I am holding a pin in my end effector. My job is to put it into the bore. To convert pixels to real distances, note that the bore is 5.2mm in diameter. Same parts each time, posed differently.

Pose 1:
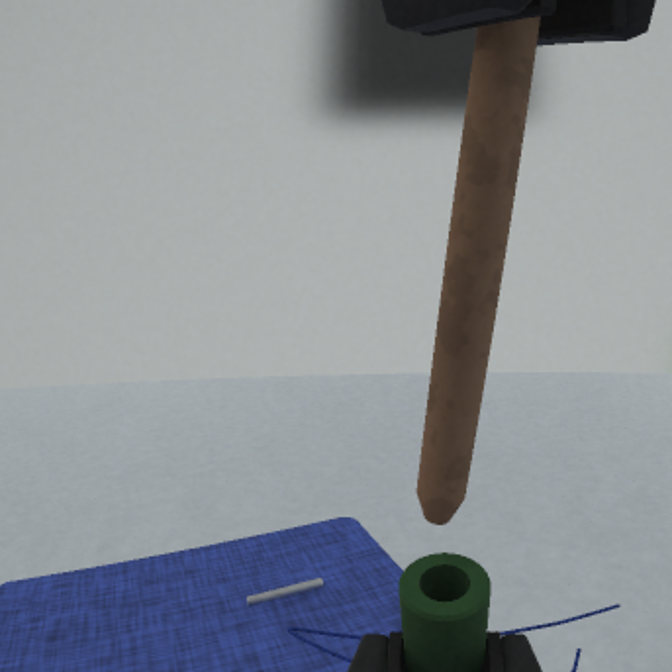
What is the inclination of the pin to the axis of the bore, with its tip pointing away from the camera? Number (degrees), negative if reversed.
-6
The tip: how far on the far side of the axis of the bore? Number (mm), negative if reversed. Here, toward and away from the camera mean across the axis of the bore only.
1
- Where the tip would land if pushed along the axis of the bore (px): [438, 575]

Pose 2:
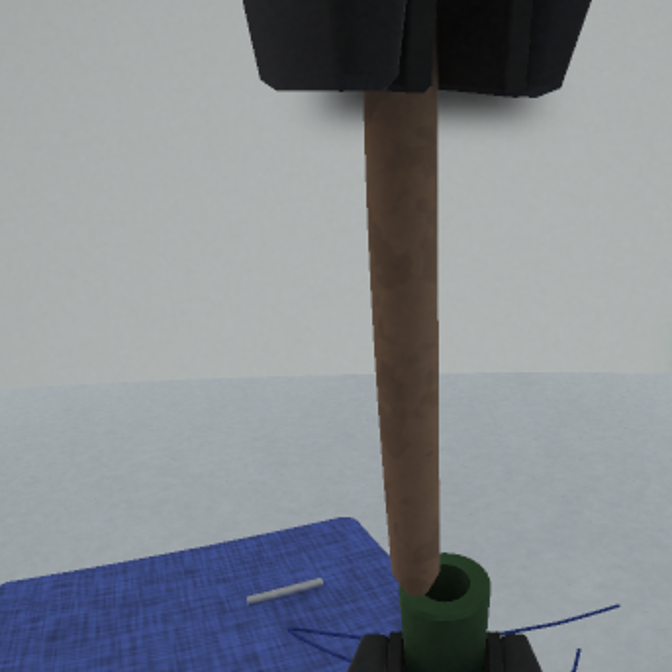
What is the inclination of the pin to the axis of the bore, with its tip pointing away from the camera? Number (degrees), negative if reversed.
0
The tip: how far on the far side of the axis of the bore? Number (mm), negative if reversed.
-3
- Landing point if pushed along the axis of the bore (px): [417, 602]

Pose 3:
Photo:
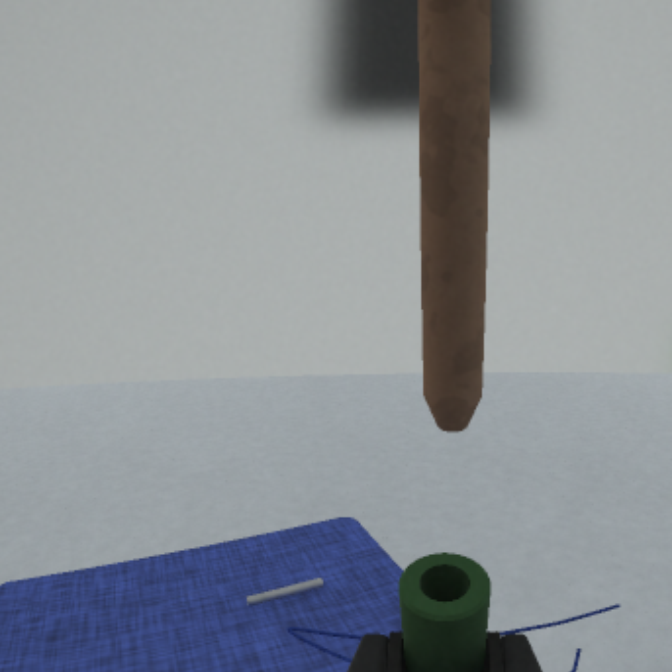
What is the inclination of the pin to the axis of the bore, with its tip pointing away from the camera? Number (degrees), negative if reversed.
0
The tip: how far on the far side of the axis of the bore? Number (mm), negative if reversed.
-1
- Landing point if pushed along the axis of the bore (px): [450, 590]

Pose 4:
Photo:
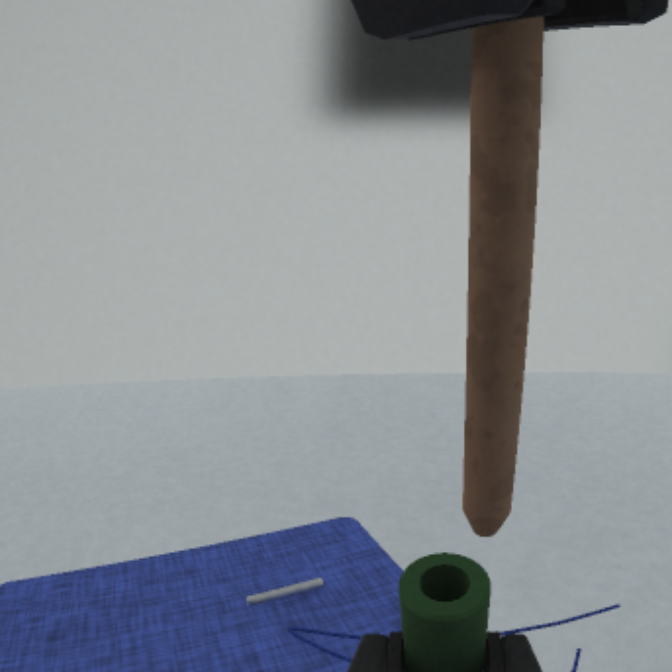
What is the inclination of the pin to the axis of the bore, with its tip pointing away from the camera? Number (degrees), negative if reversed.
3
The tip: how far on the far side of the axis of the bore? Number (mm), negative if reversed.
1
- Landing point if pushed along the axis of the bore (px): [482, 575]
